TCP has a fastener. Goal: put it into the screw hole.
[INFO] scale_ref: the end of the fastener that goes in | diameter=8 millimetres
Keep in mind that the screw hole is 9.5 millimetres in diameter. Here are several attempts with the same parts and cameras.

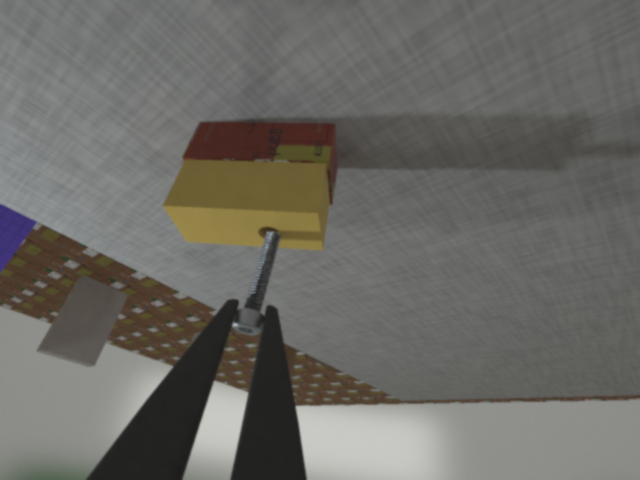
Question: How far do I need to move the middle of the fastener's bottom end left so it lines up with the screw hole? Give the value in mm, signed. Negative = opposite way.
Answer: +2.0
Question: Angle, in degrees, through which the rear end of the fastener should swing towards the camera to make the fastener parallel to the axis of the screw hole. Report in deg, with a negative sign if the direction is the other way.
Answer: 0
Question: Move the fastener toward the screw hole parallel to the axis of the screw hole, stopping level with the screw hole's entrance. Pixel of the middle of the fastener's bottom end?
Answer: (273, 234)
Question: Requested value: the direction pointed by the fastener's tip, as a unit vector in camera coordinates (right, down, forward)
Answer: [0.16, -0.80, 0.58]
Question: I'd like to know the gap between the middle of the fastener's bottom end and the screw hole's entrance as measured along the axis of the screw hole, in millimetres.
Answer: 0.3

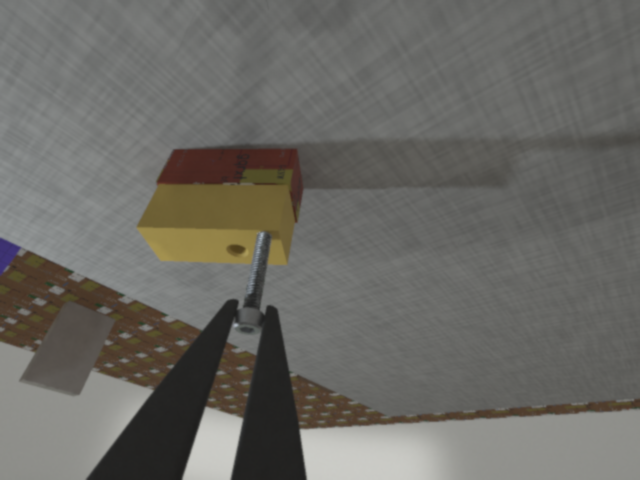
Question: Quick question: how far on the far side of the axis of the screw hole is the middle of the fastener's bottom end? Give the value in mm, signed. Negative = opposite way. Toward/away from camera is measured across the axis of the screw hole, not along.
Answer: -20.3
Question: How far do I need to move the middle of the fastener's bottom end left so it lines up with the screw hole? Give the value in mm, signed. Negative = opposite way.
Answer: +11.8
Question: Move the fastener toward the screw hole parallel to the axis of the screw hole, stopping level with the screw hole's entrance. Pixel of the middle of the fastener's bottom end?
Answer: (264, 235)
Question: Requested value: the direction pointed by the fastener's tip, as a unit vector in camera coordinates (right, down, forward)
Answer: [0.05, -0.79, 0.62]
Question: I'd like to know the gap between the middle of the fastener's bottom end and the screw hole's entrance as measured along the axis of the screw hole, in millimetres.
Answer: 0.3

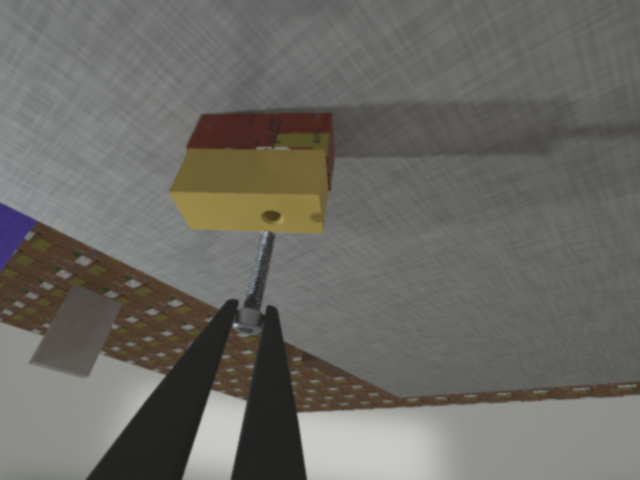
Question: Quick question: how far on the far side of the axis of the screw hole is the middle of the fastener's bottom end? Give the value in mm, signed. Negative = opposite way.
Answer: -0.4
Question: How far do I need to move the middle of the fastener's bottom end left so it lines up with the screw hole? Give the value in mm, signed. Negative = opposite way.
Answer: -0.1
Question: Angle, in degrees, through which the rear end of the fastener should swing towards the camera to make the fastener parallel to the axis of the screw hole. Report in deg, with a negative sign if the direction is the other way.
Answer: 0
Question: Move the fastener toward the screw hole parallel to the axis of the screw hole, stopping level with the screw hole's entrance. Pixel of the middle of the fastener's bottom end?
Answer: (272, 217)
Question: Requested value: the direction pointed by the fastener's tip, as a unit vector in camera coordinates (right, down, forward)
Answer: [0.10, -0.80, 0.59]
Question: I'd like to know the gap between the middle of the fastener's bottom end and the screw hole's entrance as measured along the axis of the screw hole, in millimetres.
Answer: 11.5

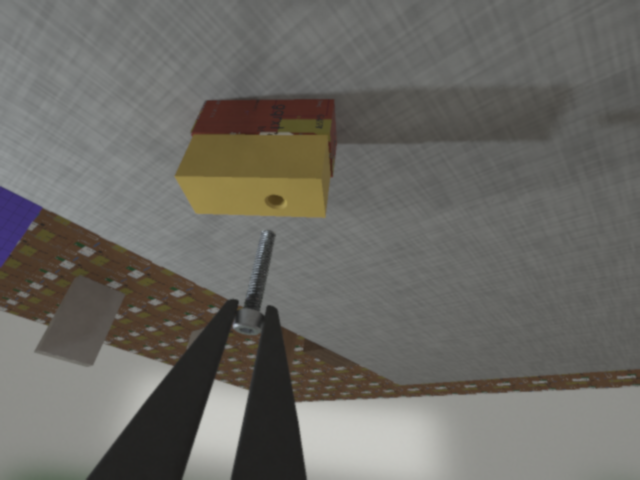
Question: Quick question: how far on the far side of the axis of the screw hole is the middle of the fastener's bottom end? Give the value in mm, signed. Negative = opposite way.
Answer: 0.0
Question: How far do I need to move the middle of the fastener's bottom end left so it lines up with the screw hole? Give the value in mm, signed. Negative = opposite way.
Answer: 0.0
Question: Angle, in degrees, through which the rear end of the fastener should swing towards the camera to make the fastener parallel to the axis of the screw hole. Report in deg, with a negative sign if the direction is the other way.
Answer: 0
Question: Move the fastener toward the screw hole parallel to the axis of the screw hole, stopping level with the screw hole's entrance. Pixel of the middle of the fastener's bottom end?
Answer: (275, 202)
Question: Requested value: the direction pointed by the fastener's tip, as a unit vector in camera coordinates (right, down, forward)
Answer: [0.11, -0.81, 0.57]
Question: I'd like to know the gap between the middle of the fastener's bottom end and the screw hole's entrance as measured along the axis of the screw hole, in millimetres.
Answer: 21.1

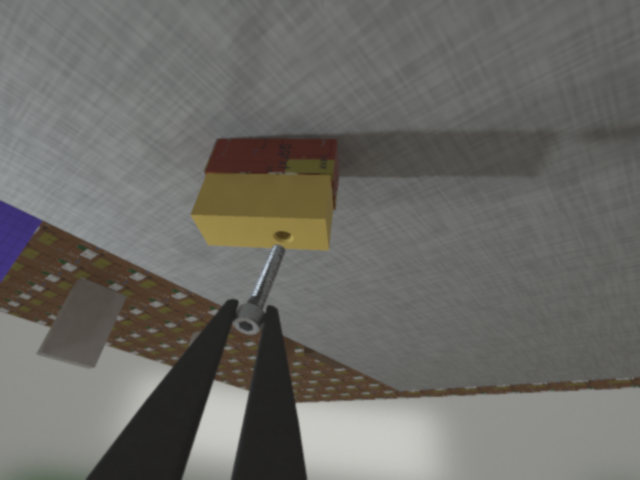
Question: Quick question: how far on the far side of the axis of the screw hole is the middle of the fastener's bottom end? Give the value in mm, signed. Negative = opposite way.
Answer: -13.1
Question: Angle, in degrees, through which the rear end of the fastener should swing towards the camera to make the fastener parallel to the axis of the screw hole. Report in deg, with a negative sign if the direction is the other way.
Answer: -16
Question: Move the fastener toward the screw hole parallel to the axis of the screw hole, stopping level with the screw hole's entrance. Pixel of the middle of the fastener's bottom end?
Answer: (284, 224)
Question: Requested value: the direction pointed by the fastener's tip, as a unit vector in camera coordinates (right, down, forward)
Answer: [0.19, -0.60, 0.78]
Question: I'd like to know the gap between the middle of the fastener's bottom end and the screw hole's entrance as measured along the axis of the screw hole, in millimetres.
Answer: 17.0

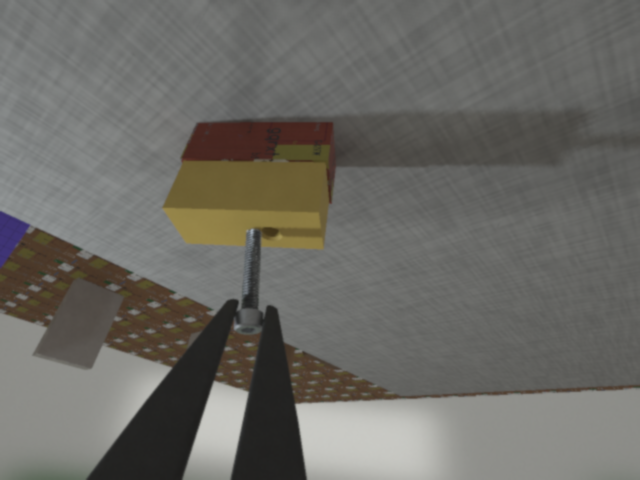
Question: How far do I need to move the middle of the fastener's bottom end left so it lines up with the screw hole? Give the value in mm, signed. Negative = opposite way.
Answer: -8.3
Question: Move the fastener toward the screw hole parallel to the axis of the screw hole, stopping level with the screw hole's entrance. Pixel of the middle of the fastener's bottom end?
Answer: (254, 231)
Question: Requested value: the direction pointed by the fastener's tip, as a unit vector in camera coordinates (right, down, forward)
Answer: [-0.05, -0.82, 0.56]
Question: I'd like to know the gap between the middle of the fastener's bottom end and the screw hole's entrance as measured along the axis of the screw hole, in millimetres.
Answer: 0.7

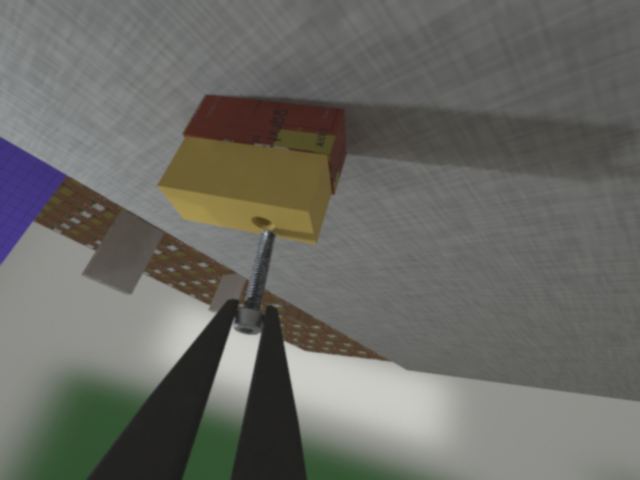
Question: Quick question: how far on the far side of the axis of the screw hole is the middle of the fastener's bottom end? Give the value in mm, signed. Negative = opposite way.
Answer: +4.8
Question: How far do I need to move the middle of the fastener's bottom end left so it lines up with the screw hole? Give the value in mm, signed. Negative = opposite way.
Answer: +4.5
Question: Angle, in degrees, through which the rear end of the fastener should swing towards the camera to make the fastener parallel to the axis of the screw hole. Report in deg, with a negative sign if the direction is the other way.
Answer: -9
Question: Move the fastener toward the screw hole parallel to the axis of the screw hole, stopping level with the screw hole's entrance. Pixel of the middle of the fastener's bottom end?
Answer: (270, 230)
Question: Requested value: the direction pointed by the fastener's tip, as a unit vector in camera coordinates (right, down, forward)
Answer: [0.11, -0.81, 0.57]
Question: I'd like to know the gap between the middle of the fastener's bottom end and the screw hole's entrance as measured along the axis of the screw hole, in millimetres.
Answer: 2.1

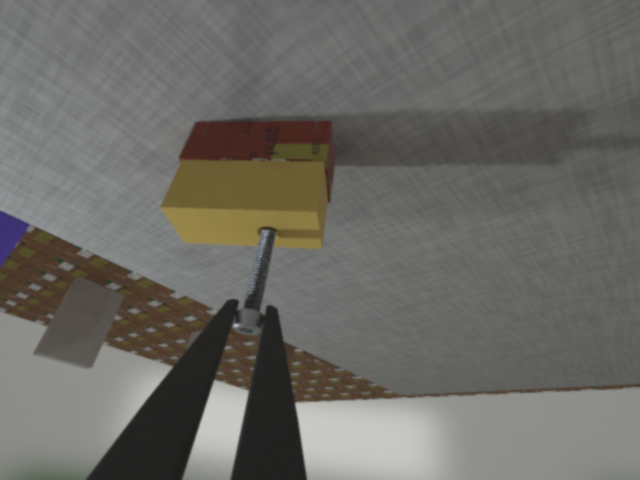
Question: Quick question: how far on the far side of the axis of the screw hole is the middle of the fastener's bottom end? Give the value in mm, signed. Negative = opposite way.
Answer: 0.0
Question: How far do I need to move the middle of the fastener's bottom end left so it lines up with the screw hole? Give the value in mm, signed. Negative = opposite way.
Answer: -0.1
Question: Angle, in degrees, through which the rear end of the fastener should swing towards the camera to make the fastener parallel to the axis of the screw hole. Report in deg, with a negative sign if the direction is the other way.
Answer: 0
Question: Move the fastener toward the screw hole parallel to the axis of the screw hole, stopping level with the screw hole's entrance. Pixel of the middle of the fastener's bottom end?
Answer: (268, 233)
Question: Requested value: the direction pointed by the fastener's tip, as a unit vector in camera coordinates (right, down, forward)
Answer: [0.11, -0.82, 0.57]
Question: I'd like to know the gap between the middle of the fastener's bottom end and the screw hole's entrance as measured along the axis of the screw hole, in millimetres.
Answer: 0.2
